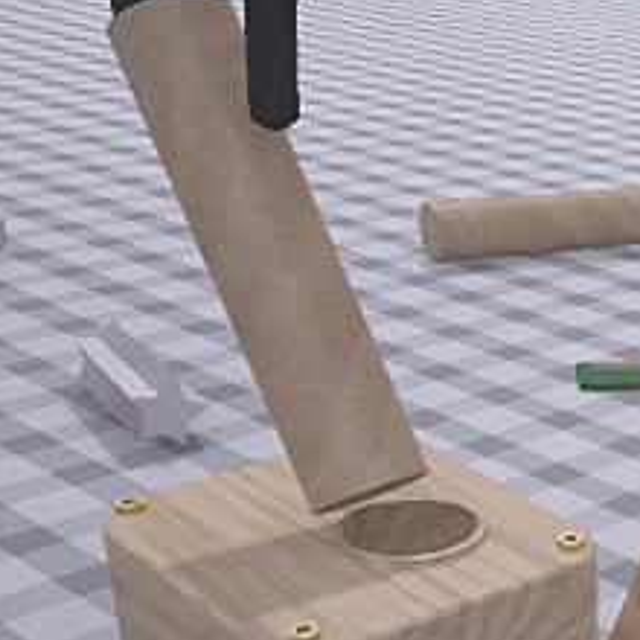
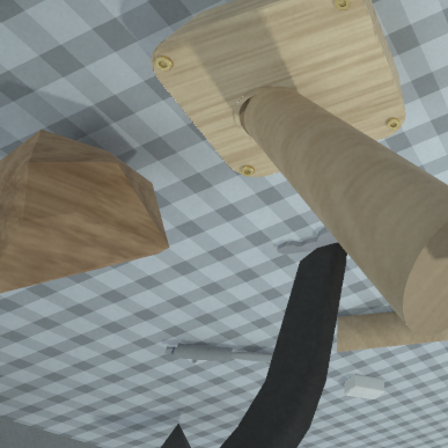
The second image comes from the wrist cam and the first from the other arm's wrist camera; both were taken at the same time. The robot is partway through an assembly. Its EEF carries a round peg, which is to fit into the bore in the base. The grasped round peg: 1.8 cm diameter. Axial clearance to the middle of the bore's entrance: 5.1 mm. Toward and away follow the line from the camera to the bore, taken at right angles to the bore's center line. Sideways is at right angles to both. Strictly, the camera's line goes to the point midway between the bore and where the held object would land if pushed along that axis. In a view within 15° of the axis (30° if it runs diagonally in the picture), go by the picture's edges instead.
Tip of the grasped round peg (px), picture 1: (372, 493)
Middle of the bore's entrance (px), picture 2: (272, 119)
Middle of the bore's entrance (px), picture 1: (411, 526)
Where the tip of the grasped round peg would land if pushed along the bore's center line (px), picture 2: (280, 106)
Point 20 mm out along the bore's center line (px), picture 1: (401, 404)
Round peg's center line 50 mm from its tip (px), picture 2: (361, 188)
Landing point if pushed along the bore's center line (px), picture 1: (375, 523)
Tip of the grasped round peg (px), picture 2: (277, 115)
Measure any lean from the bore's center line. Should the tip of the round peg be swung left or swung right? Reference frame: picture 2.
It should be swung right.
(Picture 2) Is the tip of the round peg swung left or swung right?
It's swung left.
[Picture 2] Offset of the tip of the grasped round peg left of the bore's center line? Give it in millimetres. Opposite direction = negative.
-0.8
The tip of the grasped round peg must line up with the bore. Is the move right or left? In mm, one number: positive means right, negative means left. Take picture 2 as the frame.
-0.8
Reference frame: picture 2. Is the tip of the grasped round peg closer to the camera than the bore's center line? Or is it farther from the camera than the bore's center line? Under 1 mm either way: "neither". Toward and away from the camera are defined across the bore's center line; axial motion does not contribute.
Closer
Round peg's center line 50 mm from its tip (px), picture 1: (240, 183)
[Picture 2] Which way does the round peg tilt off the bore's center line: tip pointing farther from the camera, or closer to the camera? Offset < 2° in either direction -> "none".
Farther
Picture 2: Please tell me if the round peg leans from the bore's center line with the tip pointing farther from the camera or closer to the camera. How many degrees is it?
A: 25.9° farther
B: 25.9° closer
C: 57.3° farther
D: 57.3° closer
A
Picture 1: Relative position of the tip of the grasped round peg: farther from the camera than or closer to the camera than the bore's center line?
Farther
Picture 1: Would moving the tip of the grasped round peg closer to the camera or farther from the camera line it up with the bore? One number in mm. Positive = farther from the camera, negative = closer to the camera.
-2.2
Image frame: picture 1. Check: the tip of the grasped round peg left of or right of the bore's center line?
Left
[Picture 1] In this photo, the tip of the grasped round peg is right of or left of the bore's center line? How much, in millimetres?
Left, 5.1 mm
